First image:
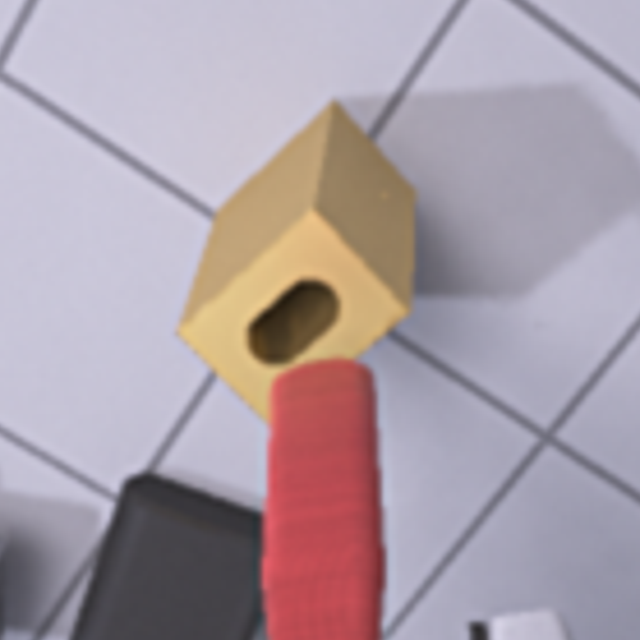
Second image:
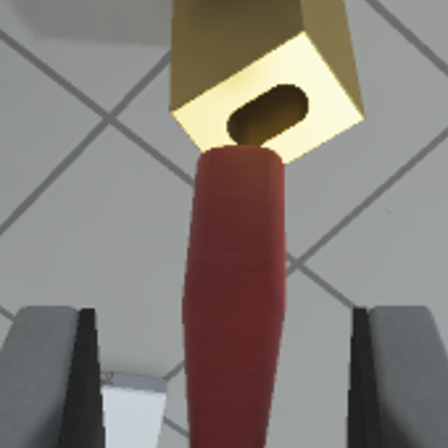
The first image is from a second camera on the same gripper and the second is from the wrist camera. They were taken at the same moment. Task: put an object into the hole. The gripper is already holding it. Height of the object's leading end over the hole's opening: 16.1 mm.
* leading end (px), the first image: (322, 373)
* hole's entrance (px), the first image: (292, 323)
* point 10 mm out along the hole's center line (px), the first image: (287, 350)
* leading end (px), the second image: (240, 156)
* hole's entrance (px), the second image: (267, 116)
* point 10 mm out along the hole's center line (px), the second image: (270, 145)
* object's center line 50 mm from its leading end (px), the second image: (233, 316)
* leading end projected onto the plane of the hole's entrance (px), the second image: (238, 108)
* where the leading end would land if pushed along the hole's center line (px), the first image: (329, 328)
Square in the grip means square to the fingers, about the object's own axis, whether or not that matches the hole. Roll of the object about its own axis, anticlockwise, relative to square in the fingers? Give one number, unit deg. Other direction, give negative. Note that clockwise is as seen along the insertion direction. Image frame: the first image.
0
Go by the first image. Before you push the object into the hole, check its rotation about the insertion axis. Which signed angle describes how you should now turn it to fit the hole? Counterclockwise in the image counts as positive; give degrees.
+33°
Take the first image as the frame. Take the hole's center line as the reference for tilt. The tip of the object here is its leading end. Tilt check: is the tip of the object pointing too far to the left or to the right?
left
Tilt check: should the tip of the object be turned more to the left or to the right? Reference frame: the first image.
right
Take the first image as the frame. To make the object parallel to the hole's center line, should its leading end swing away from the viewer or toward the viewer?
away
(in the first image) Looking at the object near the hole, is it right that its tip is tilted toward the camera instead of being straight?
Yes
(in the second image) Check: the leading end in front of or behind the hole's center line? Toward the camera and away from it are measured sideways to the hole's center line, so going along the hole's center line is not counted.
in front
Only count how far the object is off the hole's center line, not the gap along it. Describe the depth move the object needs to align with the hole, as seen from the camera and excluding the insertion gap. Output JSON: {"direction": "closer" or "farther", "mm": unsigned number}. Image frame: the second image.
{"direction": "farther", "mm": 1.8}
